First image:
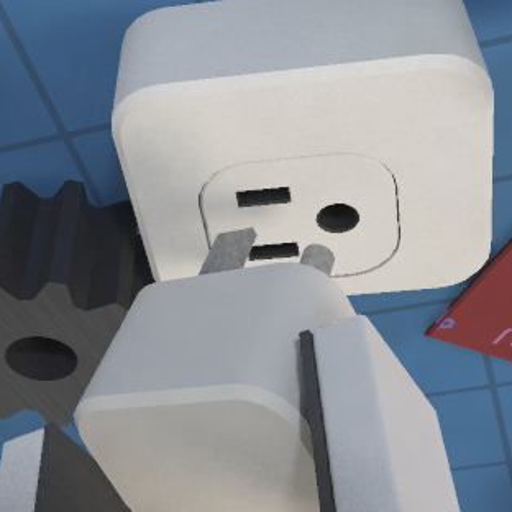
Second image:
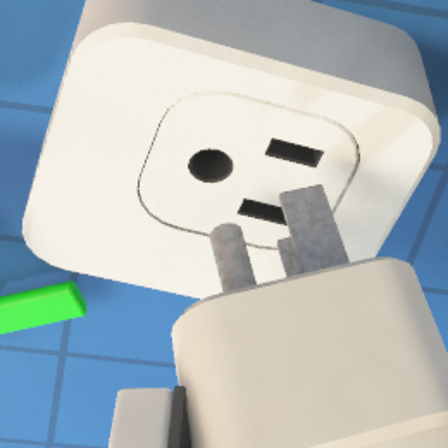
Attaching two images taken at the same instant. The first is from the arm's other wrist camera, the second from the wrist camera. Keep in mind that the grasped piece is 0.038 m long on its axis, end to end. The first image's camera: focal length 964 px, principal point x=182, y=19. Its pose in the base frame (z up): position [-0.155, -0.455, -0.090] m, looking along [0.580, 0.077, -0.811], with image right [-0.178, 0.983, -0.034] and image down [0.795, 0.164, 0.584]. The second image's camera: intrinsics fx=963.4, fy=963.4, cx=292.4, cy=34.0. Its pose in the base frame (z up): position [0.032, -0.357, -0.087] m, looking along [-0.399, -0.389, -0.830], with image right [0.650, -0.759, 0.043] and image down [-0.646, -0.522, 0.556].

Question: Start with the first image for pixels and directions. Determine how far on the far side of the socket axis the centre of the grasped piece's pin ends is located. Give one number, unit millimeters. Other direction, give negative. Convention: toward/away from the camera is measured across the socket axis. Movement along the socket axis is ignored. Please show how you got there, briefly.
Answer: The first image: leading end at x=285, y=259, socket at x=300, y=222
The second image: leading end at x=264, y=221, socket at x=247, y=175
Let g be the gap along the axis, d the offset away from the first image's camera, and s the offset to the right in the first image
s ≈ -2.8 mm
In the first image it looks 5.4 mm out along the axis: 0.74 g + 0.67 d + 0.01 s = 5.4
In the second image it looks 6.7 mm out along the axis: 0.67 g - 0.69 d - 0.28 s = 6.7
Solving: g = 8.0 mm, d = -0.8 mm
=> -0.8
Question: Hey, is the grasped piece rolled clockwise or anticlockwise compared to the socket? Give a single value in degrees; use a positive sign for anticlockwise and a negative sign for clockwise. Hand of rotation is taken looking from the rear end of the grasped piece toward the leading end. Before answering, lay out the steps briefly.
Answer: Across its leading end, its midline runs from x=239, y=267 to x=333, y=251
Matched to the socket, that would run from x=234, y=252 to x=338, y=267
So it's rolled about 21° anticlockwise
=> 21
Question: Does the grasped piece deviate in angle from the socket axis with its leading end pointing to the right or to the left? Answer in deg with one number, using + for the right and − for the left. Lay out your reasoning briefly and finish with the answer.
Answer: Leading end at x=285, y=259
30 mm back along its center line: x=223, y=419
If it were straight, that would be at x=297, y=446
The difference has a component of 71.6 px to the left
At about 7.9 px/mm, that's 71.6 / 7.9 = 9.1 mm
Its rear end leans asin(9.1 / 30) = 18° that way, so its leading end points to the right
=> 18
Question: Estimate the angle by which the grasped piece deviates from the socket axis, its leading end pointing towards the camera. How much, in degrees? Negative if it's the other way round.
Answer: -7
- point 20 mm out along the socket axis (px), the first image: x=309, y=328
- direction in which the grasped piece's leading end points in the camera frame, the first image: [0.35, -0.48, 0.81]
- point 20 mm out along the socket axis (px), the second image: x=248, y=276
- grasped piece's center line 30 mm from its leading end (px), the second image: x=323, y=422
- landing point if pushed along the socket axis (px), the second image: x=263, y=183
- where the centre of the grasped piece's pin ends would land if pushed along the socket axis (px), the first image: x=282, y=219
